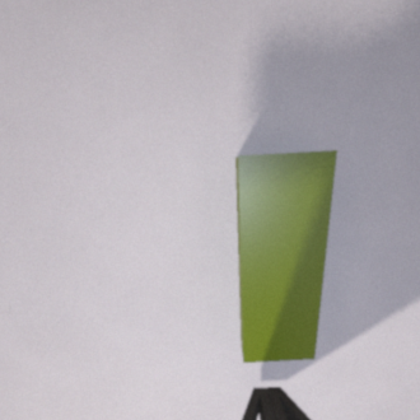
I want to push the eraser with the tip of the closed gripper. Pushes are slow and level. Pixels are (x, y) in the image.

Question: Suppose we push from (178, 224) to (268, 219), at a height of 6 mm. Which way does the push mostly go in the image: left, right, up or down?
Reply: right

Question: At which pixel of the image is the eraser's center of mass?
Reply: (278, 267)

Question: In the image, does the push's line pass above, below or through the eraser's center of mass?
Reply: Above it

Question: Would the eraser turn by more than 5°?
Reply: Yes
